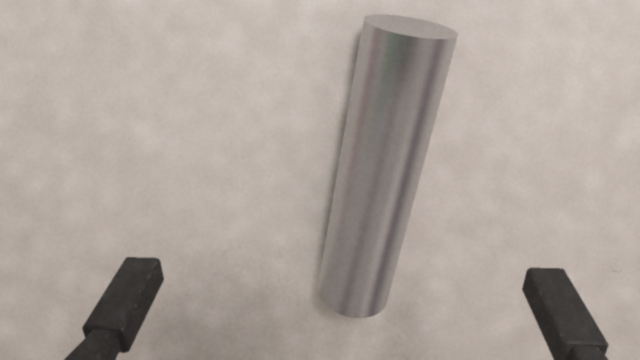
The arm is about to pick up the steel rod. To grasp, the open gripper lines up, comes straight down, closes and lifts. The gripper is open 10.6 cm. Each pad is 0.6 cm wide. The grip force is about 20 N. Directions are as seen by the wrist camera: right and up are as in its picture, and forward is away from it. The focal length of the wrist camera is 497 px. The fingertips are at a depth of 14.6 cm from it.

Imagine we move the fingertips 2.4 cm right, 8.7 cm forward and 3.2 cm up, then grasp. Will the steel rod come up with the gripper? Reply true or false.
false
